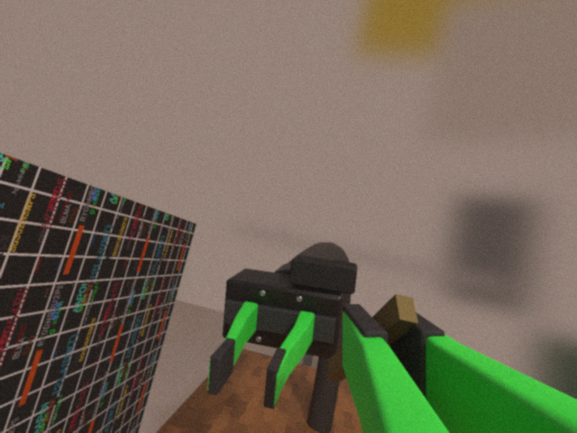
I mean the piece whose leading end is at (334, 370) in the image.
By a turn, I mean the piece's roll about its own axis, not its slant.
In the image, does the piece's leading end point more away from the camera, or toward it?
away

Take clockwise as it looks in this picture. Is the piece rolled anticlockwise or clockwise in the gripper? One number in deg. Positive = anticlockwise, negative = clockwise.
-8
